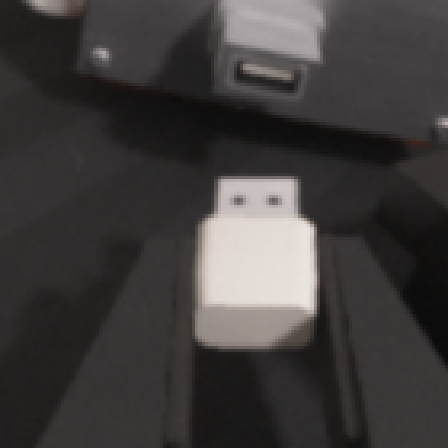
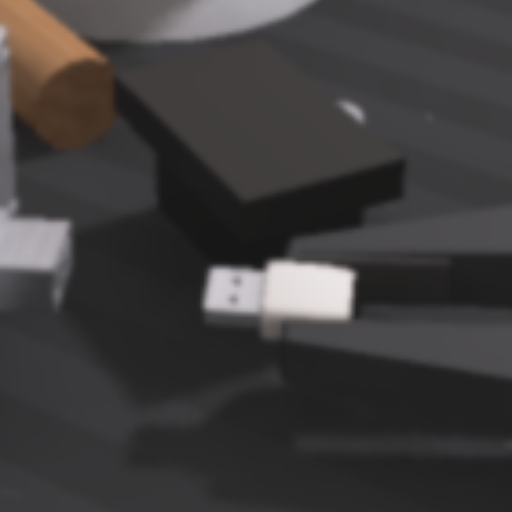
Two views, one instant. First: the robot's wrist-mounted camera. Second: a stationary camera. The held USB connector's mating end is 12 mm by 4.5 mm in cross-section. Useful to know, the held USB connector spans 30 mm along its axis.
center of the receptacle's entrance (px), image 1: [266, 77]
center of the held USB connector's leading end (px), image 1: [256, 189]
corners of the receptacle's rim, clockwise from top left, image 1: [236, 58], [302, 72], [295, 95], [230, 82]
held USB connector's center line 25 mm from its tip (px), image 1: [254, 302]
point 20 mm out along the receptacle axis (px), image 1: [267, 132]
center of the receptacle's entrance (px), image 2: [62, 266]
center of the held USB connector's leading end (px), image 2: [207, 295]
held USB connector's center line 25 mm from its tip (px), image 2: [327, 305]
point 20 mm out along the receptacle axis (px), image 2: [159, 271]
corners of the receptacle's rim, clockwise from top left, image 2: [68, 240], [69, 261], [57, 294], [56, 273]
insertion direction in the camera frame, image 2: [-1.00, -0.05, 0.00]
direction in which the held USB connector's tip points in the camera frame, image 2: [-1.00, -0.09, -0.03]
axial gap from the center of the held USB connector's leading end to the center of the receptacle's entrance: 30.1 mm
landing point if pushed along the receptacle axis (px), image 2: [63, 288]
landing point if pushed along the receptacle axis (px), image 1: [258, 98]
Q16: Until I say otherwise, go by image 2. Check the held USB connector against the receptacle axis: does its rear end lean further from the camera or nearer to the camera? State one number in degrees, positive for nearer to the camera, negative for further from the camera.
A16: -2
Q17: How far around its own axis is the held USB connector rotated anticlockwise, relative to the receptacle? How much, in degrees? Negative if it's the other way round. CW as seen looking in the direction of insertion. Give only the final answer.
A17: 12
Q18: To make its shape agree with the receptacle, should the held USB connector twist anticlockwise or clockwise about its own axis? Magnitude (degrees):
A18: clockwise, 12°
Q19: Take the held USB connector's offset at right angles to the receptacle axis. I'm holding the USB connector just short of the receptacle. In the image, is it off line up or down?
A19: down
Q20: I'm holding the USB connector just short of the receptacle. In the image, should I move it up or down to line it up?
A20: up
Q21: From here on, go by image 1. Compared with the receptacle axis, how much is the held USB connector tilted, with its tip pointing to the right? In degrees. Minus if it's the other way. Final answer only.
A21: 0
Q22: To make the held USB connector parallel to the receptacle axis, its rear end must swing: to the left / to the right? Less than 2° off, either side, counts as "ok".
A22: ok
